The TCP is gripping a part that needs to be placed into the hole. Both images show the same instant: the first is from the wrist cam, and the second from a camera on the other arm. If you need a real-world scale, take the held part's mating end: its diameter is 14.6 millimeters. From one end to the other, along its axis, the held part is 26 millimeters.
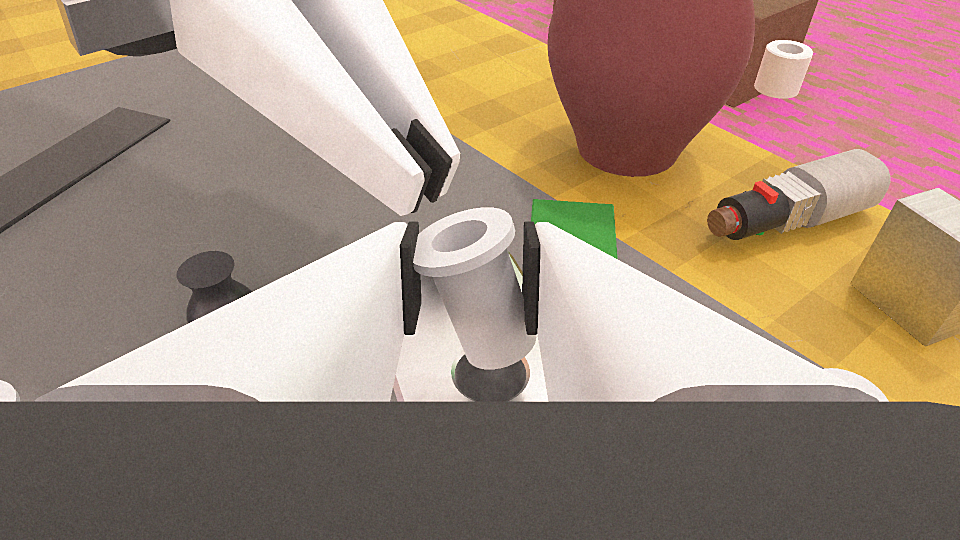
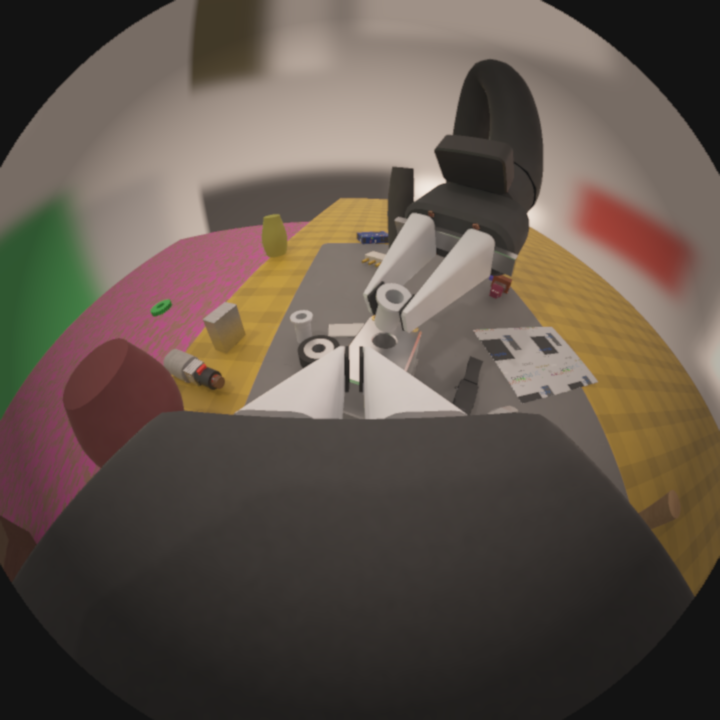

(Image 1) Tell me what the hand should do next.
Swing the part's top 18.3° right and 11.1° toward the camera, pivoting on its lower end. Move the part 2.0 mm left and 2.4 mm away from the camera. Then slide it straight in.
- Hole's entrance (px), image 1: (490, 371)
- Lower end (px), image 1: (500, 344)
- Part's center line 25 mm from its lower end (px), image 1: (460, 238)
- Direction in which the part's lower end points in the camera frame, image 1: [0.31, 0.81, 0.49]
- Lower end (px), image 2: (385, 322)
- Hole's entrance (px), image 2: (384, 340)
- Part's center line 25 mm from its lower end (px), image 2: (394, 297)
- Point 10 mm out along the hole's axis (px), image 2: (385, 327)
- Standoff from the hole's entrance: 11.8 mm
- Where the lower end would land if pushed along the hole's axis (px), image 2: (384, 337)
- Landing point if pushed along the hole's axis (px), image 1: (499, 380)
